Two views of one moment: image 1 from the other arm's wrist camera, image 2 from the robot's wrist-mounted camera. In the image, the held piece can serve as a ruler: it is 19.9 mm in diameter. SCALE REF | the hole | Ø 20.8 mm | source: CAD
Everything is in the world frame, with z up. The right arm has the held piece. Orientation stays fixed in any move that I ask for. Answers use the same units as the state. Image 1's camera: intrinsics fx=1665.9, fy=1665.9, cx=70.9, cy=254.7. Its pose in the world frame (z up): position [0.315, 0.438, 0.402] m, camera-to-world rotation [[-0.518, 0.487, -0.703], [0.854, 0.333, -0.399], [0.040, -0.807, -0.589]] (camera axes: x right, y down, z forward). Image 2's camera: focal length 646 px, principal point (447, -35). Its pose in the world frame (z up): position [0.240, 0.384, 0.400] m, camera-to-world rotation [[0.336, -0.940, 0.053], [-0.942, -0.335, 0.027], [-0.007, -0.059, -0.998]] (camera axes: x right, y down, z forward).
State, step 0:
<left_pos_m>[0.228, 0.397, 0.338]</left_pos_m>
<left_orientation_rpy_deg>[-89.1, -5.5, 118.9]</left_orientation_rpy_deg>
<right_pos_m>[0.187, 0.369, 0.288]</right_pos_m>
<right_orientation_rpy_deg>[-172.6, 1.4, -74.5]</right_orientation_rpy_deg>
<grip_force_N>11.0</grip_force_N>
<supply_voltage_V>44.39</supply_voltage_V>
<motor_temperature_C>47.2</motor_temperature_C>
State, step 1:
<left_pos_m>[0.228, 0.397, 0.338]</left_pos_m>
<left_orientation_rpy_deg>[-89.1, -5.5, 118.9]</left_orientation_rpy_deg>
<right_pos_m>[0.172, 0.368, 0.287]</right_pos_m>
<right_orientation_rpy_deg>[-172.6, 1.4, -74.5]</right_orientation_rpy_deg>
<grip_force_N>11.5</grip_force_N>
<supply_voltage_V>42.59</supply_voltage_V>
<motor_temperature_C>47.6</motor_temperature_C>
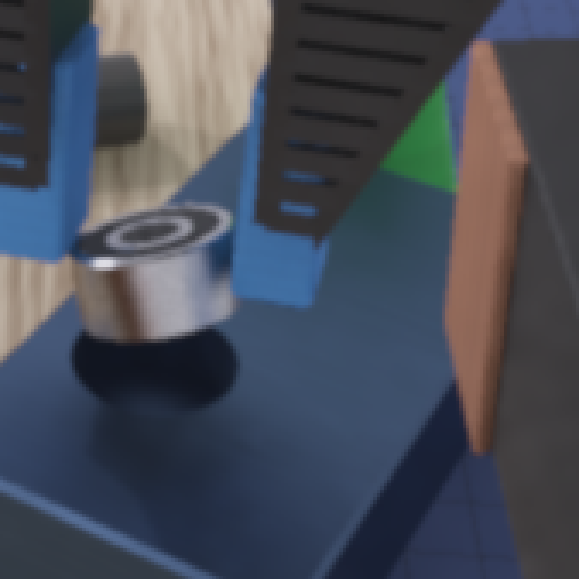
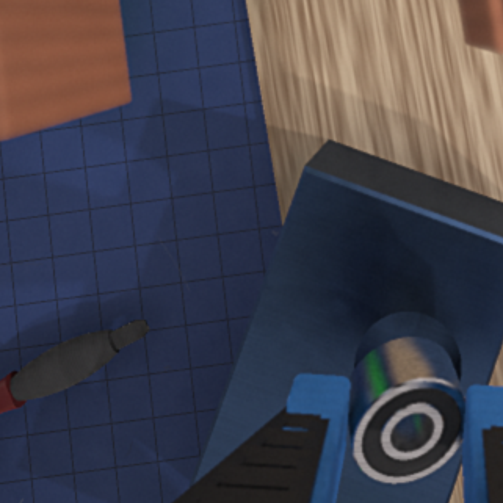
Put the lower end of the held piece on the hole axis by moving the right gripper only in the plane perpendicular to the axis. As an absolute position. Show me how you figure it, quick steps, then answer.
Now at [0.172, 0.368, 0.287]
Move by [-0.002, -0.001, 0.000]
x: 0.172 - 0.002 = 0.170
y: 0.368 - 0.001 = 0.367
z: 0.287 + 0.000 = 0.287
Final answer: [0.170, 0.367, 0.287]
